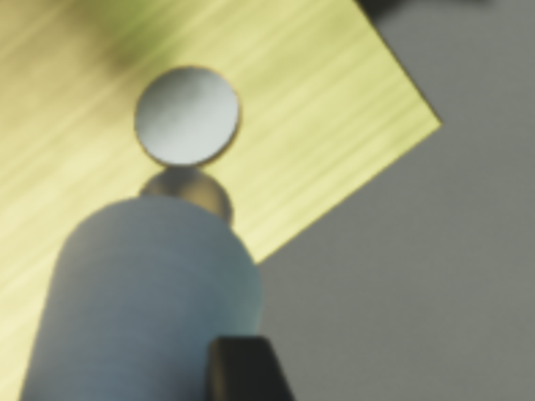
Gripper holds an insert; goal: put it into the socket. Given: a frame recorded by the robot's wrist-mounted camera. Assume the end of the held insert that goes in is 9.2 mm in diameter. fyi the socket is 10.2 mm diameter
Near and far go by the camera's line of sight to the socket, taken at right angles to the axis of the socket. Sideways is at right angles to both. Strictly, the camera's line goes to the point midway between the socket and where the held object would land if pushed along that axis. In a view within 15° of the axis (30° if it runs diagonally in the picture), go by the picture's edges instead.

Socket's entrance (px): (188, 118)
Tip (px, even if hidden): (184, 213)
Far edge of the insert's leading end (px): (204, 256)
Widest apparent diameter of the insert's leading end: 98 px
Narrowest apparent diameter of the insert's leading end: 91 px
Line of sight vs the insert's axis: 22°
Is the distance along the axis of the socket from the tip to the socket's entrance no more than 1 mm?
No
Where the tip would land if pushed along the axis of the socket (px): (153, 153)
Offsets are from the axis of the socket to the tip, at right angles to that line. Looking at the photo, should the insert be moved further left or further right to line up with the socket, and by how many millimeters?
Further right, 4.5 mm
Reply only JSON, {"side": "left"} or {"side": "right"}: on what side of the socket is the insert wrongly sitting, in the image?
{"side": "left"}
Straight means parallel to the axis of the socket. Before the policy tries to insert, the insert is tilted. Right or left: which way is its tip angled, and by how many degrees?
Right, 15 degrees
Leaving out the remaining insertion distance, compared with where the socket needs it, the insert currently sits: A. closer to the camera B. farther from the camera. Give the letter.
B
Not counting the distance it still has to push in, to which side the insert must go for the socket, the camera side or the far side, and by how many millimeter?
To the camera side, 1.4 mm.
